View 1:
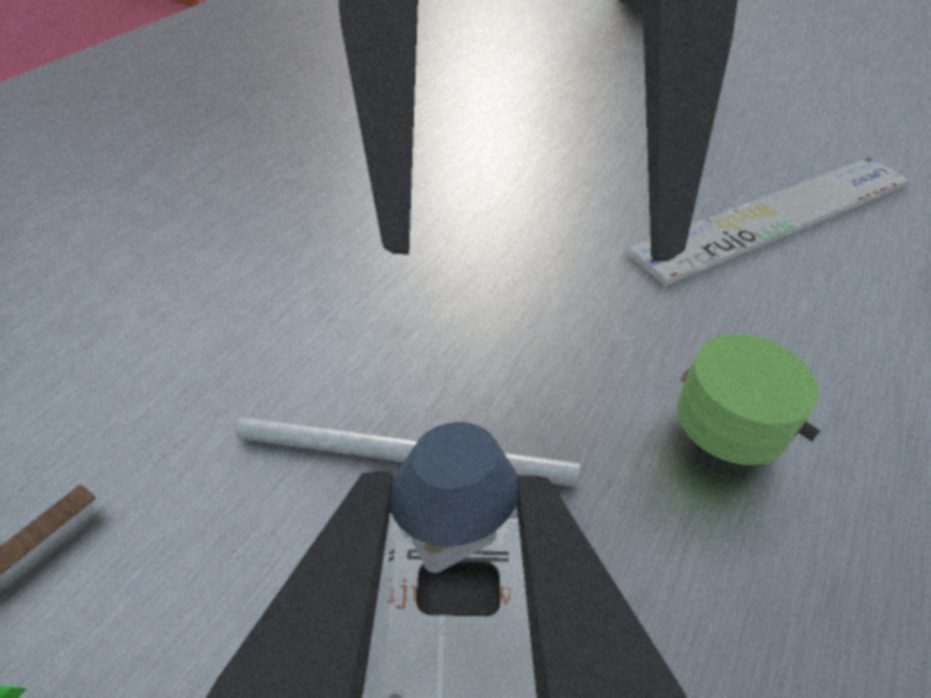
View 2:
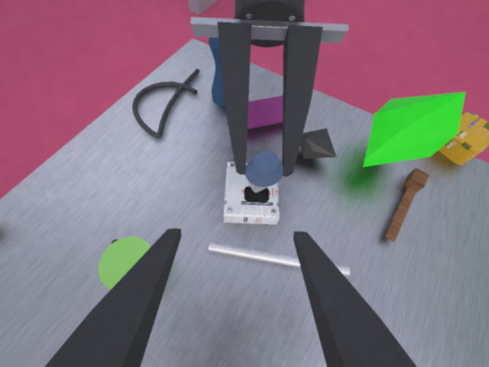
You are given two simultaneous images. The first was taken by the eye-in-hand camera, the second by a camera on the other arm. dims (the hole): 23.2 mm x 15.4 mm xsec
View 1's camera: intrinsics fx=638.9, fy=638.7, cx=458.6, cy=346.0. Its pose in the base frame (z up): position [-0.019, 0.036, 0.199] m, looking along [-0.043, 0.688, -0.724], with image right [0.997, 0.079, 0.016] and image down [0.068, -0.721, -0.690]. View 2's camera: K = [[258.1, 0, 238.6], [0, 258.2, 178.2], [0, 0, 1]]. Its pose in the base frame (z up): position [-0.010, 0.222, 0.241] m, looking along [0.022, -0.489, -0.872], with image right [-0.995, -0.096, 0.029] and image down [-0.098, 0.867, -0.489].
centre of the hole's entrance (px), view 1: (458, 587)
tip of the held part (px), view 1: (453, 539)
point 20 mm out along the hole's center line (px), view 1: (459, 555)
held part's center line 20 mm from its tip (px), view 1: (454, 496)
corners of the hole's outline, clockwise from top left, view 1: (419, 560), (498, 562), (499, 615), (416, 613)
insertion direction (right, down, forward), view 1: [-0.02, 0.69, 0.72]
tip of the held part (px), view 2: (261, 183)
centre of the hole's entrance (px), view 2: (256, 194)
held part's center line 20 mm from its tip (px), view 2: (263, 172)
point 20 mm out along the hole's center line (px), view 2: (258, 184)
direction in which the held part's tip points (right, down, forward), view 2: [-0.03, 0.45, 0.89]
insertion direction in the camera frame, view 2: [-0.03, 0.49, 0.87]
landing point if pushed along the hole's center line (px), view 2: (258, 195)
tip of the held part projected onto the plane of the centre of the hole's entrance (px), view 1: (452, 581)
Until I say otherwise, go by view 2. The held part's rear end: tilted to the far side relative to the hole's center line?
no
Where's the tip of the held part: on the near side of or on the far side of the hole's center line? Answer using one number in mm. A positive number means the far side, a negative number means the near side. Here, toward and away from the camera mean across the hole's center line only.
-1
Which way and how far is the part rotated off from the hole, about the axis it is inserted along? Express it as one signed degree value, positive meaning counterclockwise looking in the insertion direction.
+31°
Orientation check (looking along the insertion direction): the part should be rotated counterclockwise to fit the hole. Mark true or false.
False
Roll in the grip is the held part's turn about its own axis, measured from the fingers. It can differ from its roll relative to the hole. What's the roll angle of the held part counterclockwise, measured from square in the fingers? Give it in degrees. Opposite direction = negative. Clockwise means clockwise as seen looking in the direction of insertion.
31
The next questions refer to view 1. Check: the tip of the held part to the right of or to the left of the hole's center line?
left
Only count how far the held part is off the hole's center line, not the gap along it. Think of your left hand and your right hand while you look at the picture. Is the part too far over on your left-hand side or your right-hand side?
It's too far over on the left-hand side.
